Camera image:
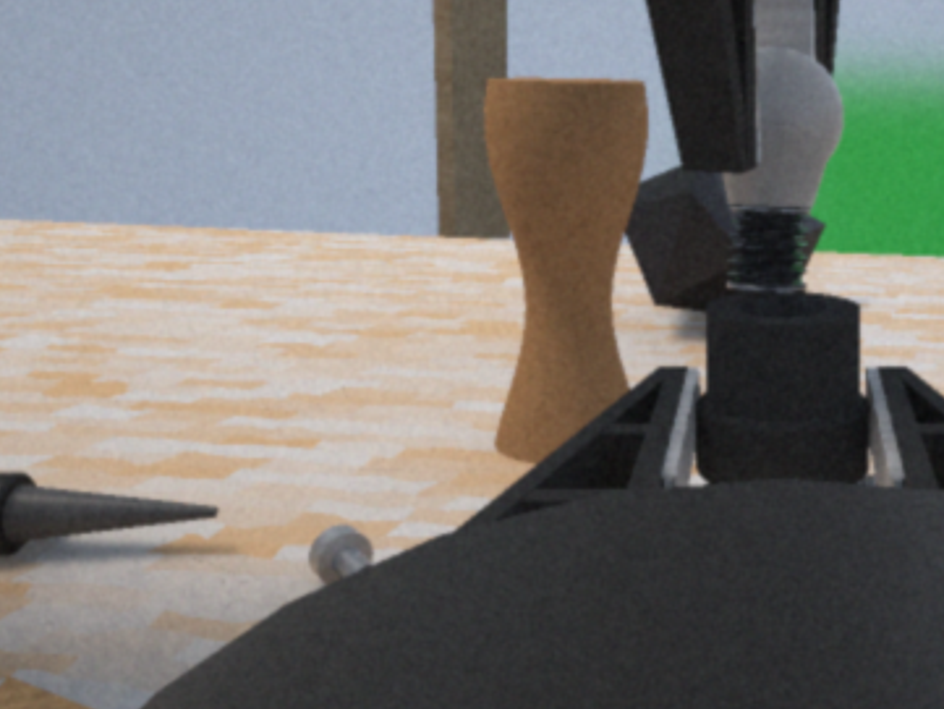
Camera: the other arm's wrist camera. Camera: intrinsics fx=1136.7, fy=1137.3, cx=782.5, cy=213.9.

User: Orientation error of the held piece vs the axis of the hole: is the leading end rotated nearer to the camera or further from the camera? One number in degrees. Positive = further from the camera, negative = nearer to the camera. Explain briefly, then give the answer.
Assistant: If it were straight, the held piece would be seen about 78° from end-on
It's seen about 85° from end-on
Its rear end leans 85 - 78 = 7° further from the camera, so its leading end points nearer to the camera
Final answer: -7
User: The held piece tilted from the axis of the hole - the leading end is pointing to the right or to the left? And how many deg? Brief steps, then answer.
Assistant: Leading end at [767, 289]
30 mm back along its center line: [776, 79]
If it were straight, that would be at [767, 78]
The difference has a component of 9.5 px to the right
At about 7.09 px/mm, that's 9.5 / 7.09 = 1.3 mm
Its rear end leans asin(1.3 / 30) = 2° that way, so its leading end points to the left
Final answer: 2° left
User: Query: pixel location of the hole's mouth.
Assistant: [783, 306]
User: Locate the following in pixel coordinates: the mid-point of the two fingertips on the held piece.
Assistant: [760, 150]
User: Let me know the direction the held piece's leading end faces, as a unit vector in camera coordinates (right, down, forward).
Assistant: [-0.05, 1.00, 0.02]
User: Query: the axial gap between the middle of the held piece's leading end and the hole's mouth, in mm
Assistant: 1.8
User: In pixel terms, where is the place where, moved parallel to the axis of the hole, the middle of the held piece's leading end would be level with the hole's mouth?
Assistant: [767, 302]
